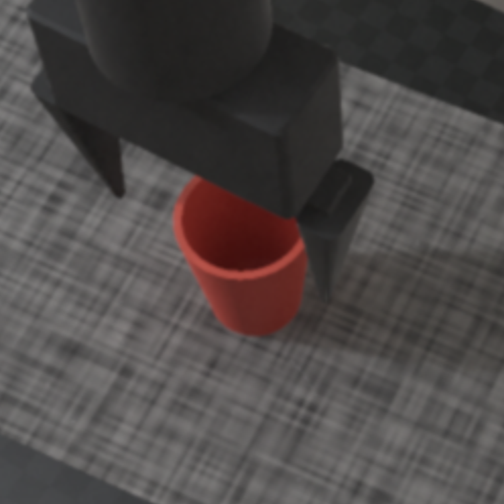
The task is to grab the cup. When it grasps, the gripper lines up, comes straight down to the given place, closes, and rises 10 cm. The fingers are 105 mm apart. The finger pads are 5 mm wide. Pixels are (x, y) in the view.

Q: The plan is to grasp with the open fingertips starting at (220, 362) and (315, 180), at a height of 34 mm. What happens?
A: It's held firmly, and lifts cleanly.
